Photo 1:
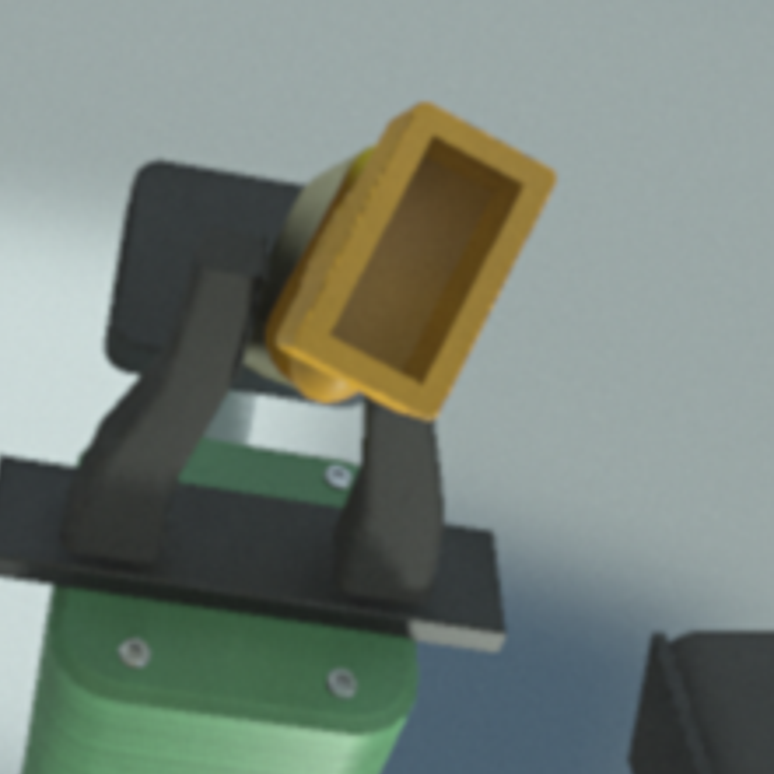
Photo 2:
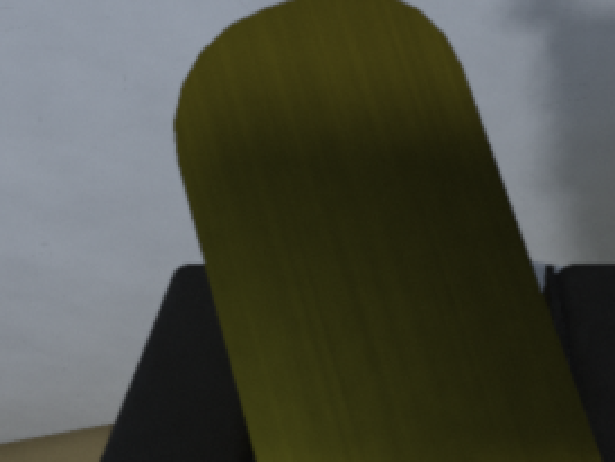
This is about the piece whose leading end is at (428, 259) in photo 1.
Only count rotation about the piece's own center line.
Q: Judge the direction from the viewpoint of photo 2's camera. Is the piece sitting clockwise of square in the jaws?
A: No
